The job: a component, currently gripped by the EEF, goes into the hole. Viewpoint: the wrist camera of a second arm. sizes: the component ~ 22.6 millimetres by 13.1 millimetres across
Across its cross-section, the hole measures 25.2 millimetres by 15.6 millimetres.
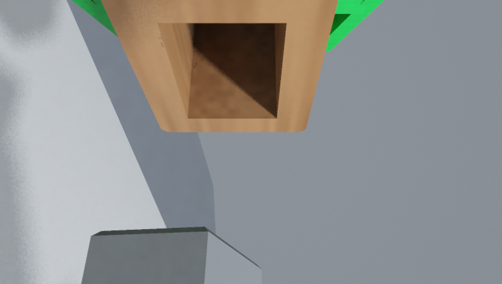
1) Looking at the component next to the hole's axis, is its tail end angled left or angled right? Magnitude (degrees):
1.6 degrees left
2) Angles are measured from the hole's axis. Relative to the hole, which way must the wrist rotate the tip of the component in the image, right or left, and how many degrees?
Left, 1.6 degrees
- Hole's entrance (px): [228, 79]
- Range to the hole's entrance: 6.2 cm
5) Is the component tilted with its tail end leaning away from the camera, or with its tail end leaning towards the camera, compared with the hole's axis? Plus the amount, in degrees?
1.6 degrees towards
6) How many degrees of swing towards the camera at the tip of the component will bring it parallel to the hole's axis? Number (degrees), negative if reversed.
1.6
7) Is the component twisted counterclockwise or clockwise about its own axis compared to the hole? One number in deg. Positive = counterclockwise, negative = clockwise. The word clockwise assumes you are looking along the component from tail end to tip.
14.3
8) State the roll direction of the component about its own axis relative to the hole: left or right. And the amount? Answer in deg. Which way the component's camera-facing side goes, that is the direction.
14.3 degrees left
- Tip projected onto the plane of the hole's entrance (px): [201, 84]
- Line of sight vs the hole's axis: 57.4 degrees
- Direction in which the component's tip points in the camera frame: [0.02, -0.89, 0.46]
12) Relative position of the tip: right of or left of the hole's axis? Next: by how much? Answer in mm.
4.0 mm left
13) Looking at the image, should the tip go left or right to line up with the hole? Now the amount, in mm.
4.0 mm right
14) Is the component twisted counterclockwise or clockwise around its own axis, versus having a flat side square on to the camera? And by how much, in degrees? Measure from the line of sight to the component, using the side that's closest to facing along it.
23.2 degrees counterclockwise
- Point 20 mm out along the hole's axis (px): [223, 212]
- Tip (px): [190, 249]
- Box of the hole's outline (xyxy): [157, 22, 286, 118]
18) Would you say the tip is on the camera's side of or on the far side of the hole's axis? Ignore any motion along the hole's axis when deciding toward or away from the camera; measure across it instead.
Far side
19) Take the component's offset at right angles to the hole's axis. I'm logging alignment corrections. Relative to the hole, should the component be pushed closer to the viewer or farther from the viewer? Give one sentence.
It should be pushed closer to the viewer.
